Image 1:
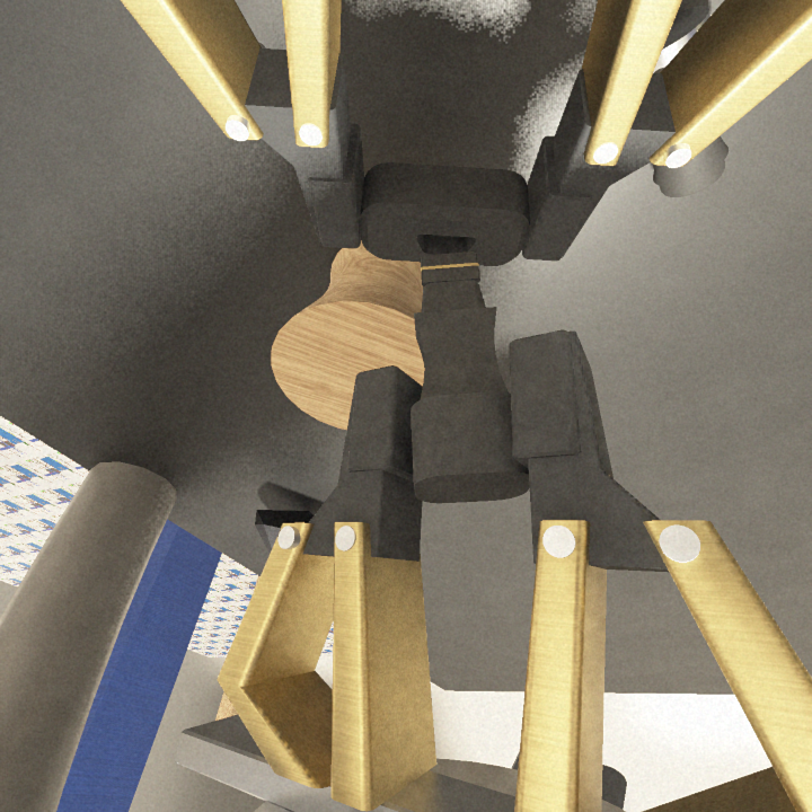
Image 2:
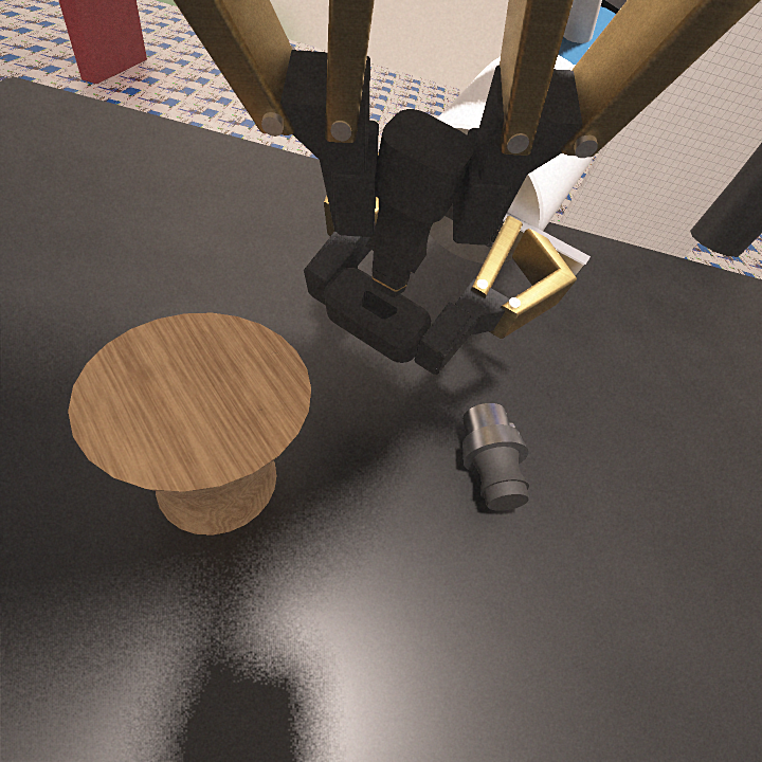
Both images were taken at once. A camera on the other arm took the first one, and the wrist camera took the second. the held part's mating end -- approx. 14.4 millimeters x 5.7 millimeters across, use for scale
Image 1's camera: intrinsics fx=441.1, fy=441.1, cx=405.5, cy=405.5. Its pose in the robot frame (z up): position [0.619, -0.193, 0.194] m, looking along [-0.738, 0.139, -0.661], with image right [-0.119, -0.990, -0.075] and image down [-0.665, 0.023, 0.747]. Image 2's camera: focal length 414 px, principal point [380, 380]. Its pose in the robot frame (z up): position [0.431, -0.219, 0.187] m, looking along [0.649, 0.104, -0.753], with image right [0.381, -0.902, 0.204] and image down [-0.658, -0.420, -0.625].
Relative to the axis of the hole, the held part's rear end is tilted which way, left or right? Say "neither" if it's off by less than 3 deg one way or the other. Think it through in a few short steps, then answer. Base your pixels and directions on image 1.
Tip at [448, 261]
50 mm back along its center line: [466, 438]
If it were straight, that would be at [443, 448]
The difference has a component of 22.3 px right
At about 4.73 px/mm, that's 22.3 / 4.73 = 4.7 mm
Its rear end leans asin(4.7 / 50) = 5° that way, so its tip points left
Answer: right

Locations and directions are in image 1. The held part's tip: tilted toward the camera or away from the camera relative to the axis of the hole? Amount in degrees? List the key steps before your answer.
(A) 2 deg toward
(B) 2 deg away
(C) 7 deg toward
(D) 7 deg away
If it were straight, the held part would be seen about 51° from end-on
It's seen about 44° from end-on
Its rear end leans 51 - 44 = 7° toward the camera, so its tip points away from the camera
Answer: D

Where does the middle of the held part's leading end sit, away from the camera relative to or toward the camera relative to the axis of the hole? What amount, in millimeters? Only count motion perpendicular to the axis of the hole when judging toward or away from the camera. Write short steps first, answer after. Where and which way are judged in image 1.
Image 1: tip at [448, 261], hole at [445, 245]
Image 2: tip at [385, 287], hole at [377, 306]
Let g be the gap along the axis, d the offset away from image 1's camera, and s the offset to the right in image 1
s ≈ 0.8 mm
In image 1 it looks 3.9 mm out along the axis: 0.76 g + 0.65 d = 3.9
In image 2 it looks 7.4 mm out along the axis: 0.52 g - 0.76 d - 0.39 s = 7.4
Solving: g = 8.7 mm, d = -4.2 mm
Answer: toward, 4.2 mm

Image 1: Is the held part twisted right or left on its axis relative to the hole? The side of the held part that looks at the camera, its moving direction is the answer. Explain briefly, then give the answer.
Across its tip, its midline runs from [422, 263] to [474, 259]
Matched to the hole, that would run from [422, 261] to [473, 261]
So it's rolled about 6° left
Answer: left
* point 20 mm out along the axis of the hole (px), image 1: [443, 307]
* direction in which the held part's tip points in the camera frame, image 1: [-0.03, -0.88, 0.47]
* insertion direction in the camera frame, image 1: [0.05, -0.93, 0.35]
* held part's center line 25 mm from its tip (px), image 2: [399, 240]
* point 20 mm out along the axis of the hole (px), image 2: [379, 276]
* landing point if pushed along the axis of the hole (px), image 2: [384, 299]
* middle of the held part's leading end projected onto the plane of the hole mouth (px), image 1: [448, 234]

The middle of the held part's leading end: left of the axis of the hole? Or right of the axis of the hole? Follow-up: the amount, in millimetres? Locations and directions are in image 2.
right, 2.6 mm

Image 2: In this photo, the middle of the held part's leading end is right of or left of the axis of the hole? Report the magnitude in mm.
right, 2.6 mm

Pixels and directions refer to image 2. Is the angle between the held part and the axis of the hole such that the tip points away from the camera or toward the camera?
toward

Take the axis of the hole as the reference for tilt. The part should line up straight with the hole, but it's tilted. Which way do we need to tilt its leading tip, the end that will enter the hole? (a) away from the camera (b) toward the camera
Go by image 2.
a
